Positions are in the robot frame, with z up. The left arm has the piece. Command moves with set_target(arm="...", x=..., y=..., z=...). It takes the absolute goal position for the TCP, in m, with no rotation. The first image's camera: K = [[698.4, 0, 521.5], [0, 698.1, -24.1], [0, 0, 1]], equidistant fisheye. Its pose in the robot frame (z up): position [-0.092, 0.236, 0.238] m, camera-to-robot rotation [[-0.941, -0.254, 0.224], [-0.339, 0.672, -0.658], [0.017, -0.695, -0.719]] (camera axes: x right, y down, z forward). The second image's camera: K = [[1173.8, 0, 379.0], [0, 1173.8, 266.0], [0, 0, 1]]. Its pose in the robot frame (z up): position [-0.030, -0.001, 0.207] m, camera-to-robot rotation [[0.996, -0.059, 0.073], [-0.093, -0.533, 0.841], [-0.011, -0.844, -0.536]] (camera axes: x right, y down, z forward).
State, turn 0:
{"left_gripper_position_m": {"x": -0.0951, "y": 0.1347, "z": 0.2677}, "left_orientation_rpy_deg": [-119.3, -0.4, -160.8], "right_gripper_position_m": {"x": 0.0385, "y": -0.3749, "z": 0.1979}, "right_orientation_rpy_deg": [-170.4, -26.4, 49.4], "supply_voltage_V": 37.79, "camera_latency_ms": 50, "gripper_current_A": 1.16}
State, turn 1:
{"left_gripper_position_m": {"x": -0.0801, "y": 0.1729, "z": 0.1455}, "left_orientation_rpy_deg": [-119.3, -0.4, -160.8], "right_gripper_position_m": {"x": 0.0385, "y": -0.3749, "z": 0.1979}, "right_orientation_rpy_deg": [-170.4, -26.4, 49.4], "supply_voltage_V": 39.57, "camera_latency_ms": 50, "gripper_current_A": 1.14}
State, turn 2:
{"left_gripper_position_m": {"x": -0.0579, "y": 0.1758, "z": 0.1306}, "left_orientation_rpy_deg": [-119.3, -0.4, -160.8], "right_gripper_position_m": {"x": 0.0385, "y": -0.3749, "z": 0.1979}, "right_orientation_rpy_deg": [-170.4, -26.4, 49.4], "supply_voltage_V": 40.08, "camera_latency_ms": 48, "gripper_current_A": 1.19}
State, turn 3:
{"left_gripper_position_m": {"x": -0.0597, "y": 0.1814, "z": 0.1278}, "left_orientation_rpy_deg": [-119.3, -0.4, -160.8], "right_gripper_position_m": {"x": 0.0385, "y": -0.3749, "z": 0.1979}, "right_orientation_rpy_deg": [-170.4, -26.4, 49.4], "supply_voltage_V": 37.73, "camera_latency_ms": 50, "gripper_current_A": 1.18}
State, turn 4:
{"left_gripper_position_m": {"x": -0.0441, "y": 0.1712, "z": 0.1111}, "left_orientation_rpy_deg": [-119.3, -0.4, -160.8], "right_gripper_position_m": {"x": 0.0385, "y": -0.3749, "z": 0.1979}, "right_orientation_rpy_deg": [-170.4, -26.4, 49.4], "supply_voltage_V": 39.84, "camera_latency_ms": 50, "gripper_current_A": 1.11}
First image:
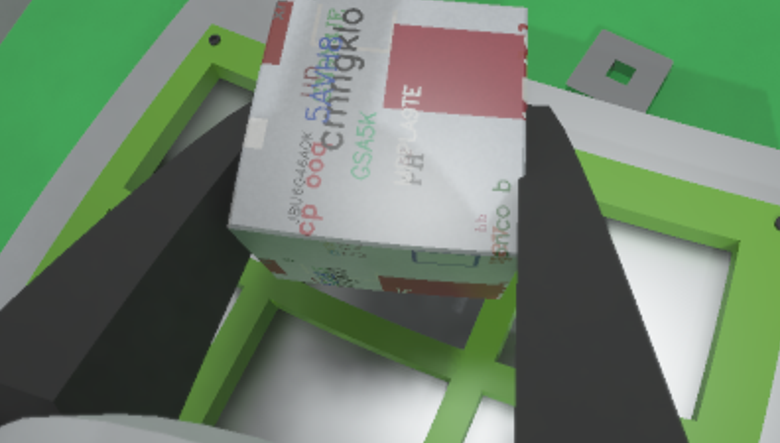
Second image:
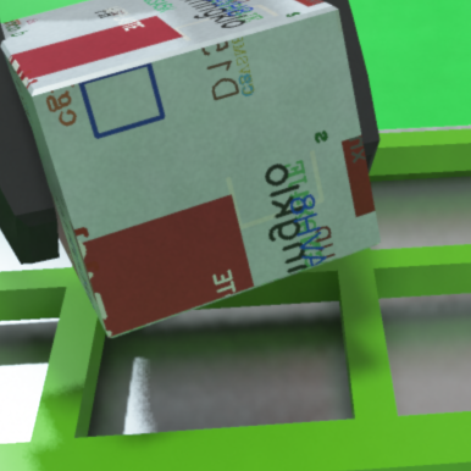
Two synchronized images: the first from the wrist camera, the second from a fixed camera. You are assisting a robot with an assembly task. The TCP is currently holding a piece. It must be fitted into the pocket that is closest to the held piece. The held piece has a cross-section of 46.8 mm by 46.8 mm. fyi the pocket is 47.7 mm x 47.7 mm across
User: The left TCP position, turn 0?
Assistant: {"x": -0.0951, "y": 0.1347, "z": 0.2677}
